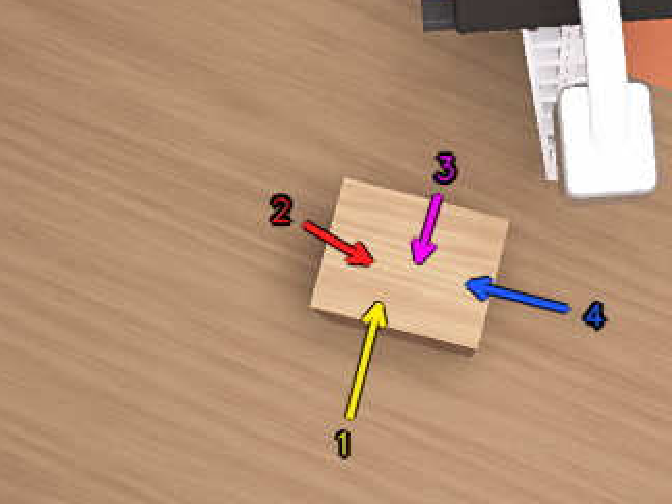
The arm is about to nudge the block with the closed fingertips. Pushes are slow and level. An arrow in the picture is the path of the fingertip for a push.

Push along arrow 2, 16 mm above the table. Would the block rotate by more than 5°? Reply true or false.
false
